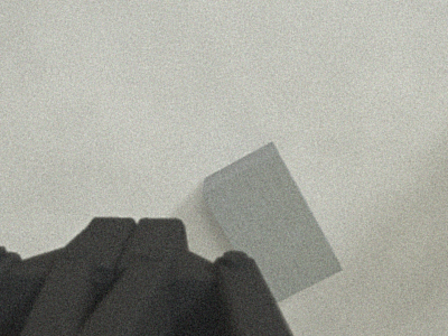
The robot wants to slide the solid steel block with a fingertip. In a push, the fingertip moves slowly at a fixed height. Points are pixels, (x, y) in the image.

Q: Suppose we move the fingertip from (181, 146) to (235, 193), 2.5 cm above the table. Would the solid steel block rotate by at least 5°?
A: No
